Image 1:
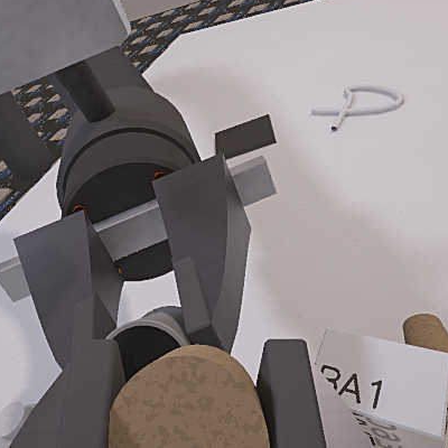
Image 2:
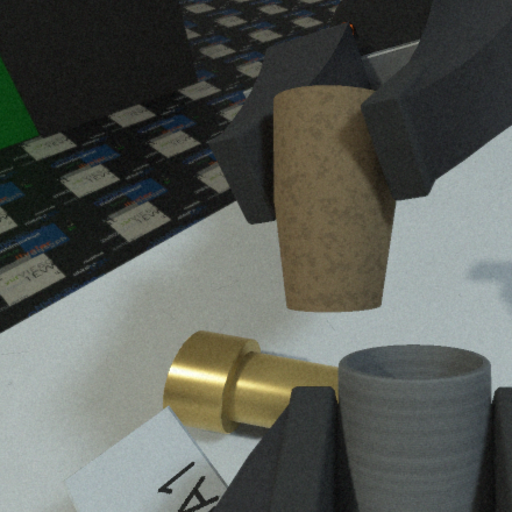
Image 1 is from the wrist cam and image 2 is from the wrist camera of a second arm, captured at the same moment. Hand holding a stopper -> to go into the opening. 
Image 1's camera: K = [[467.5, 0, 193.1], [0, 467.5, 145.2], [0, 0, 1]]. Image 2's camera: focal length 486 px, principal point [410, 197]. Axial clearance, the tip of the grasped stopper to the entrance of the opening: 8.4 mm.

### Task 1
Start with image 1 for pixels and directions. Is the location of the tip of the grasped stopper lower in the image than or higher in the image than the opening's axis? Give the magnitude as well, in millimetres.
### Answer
lower, 0.9 mm
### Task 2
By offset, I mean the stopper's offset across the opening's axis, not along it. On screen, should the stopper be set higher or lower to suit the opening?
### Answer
higher
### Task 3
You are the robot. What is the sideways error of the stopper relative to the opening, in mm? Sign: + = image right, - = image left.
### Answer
+16.9 mm
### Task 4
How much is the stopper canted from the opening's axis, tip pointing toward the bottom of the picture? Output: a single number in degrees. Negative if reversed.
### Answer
0
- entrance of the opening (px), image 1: [142, 376]
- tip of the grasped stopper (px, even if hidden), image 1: [207, 389]
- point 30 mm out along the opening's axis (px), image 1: [108, 406]
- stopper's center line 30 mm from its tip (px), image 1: [192, 428]
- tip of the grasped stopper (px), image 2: [334, 305]
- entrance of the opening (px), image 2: [414, 359]
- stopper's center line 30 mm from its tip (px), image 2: [337, 151]
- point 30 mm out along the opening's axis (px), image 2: [414, 189]
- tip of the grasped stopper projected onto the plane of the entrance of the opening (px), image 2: [333, 350]
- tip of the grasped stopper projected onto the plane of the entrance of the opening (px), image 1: [210, 381]
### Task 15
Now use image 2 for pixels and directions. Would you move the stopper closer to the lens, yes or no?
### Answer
Yes
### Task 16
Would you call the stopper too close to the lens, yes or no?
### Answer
No
